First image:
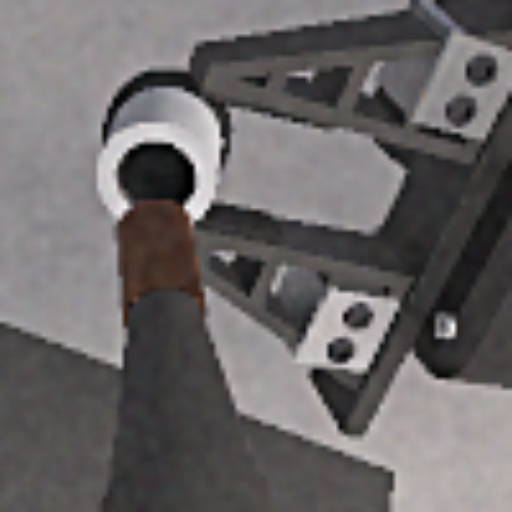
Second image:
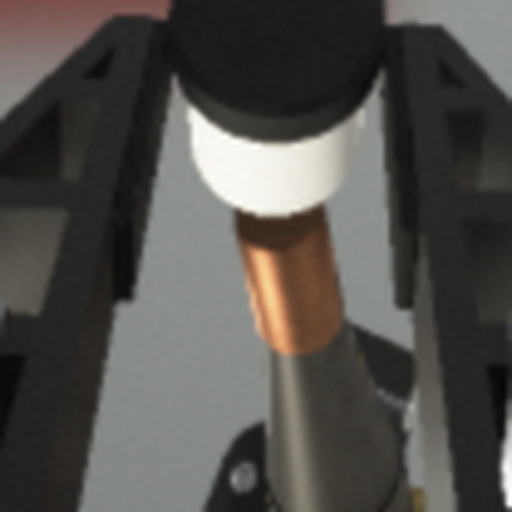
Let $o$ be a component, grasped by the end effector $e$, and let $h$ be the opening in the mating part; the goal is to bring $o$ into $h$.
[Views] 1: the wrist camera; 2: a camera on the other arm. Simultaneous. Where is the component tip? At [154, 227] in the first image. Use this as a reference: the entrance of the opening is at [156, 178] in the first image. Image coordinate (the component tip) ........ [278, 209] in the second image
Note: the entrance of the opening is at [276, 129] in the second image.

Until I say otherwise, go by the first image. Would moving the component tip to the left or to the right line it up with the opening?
left
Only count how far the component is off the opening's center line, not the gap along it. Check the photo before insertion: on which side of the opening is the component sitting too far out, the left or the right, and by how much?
The right, 1.5 mm
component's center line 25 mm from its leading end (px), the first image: [168, 347]
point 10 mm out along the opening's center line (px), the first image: [150, 204]
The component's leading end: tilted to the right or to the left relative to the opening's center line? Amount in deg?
12° left
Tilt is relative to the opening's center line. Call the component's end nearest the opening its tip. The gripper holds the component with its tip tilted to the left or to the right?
The tip is tilted to the left.
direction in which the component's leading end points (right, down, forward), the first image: [-0.17, -0.64, 0.75]
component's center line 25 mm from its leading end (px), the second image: [307, 340]
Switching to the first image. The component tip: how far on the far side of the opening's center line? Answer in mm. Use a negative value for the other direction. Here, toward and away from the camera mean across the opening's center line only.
0.7
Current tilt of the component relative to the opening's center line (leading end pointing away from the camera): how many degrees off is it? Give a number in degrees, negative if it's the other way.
-12
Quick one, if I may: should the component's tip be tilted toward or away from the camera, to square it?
Away
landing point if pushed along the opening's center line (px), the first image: [164, 184]
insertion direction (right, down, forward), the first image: [-0.02, -0.44, 0.90]
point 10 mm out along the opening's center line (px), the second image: [275, 172]
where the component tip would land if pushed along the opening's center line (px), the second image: [279, 143]
